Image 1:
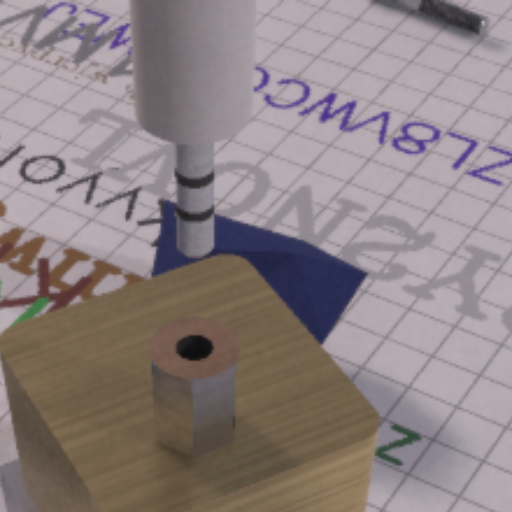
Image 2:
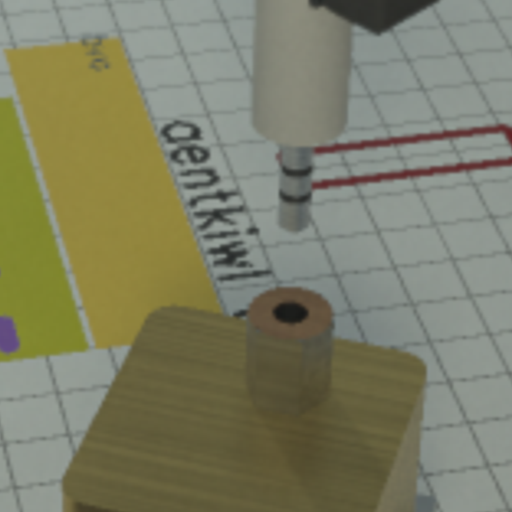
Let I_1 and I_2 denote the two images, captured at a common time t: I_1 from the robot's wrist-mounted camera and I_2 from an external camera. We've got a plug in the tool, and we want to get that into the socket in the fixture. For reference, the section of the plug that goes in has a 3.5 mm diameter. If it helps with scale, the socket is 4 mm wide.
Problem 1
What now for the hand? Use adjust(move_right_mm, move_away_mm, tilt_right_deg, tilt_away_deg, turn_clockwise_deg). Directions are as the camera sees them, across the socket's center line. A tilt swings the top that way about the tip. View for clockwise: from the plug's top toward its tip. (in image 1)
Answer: adjust(-0.2, 0.0, 0, 0, 0)
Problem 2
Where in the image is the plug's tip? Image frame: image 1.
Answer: (195, 249)
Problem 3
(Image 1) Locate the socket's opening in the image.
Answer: (194, 347)
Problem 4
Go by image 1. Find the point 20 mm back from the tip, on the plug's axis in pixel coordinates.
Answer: (193, 39)
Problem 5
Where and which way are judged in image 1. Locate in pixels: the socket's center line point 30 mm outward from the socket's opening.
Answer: (191, 62)
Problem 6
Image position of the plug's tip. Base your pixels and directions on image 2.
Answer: (293, 225)
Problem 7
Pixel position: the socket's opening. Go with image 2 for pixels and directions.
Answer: (290, 313)
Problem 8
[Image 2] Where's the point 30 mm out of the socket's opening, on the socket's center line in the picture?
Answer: (301, 88)
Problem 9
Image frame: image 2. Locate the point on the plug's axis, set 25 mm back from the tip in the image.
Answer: (303, 30)
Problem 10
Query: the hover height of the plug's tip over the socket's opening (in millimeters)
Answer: 12.0 mm
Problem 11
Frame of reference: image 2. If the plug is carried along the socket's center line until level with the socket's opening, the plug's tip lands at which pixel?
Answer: (289, 312)
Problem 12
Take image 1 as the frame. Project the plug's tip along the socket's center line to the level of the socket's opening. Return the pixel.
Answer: (196, 348)
